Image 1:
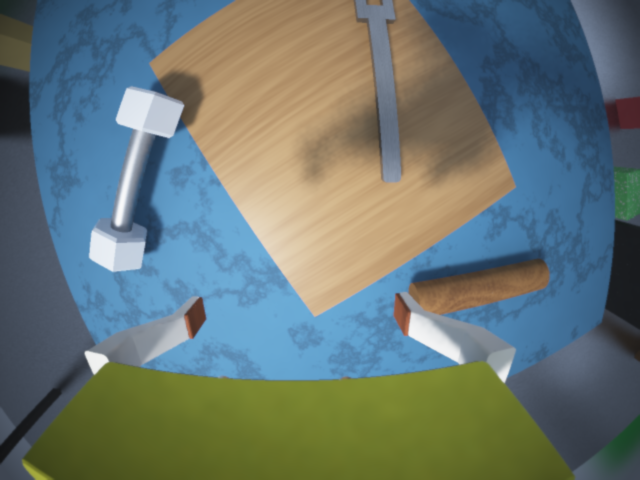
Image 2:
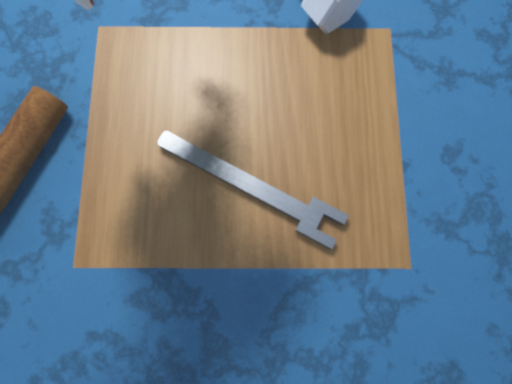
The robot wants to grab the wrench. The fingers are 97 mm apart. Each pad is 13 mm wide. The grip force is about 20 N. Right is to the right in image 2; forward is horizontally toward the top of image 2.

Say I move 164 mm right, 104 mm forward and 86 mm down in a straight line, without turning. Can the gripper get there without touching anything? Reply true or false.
true
